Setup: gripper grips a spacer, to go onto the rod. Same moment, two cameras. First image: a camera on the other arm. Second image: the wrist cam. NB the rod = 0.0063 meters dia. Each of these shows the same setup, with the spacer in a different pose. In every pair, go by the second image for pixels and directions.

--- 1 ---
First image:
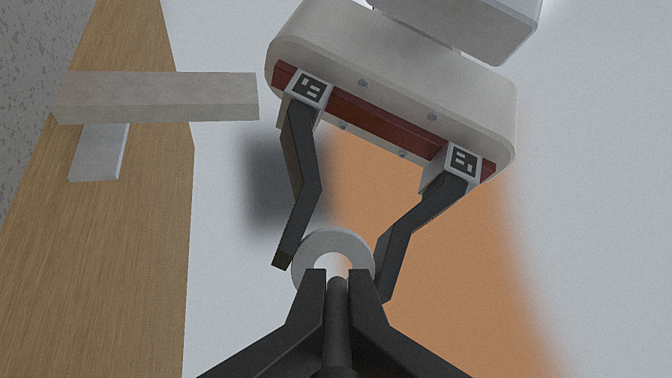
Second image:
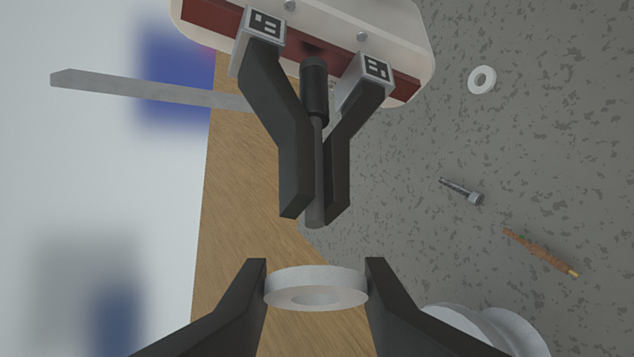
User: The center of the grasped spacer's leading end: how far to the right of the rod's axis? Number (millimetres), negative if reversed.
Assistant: 0.2

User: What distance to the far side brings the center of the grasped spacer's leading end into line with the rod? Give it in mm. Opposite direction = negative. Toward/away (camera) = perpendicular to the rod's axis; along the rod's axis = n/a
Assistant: -3.0

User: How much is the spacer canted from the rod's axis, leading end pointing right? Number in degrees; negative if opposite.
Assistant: 0

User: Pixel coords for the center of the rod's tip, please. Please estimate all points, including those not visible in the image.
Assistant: (314, 224)

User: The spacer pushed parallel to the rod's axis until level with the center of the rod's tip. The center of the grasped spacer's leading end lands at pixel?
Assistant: (315, 228)

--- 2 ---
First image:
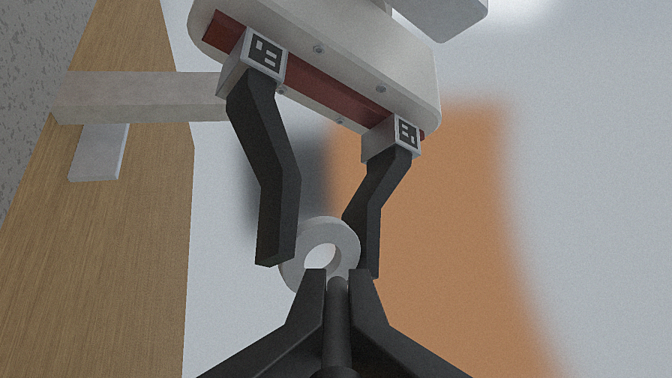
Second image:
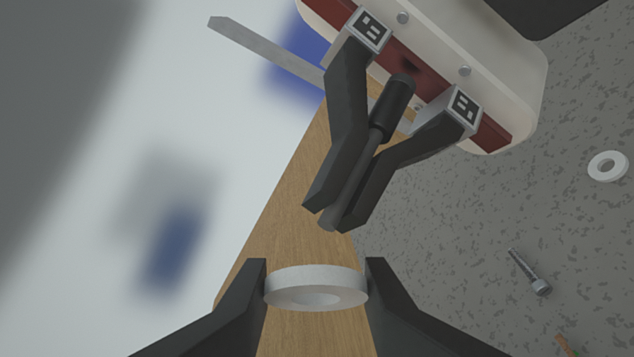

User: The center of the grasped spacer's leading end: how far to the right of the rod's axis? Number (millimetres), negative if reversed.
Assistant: 5.0

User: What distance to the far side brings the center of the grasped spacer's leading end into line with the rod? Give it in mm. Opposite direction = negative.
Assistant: -0.4

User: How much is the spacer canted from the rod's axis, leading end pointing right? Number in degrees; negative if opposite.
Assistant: -27

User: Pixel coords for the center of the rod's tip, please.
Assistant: (325, 226)

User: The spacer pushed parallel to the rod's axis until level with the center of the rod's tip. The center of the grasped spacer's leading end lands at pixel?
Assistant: (339, 234)
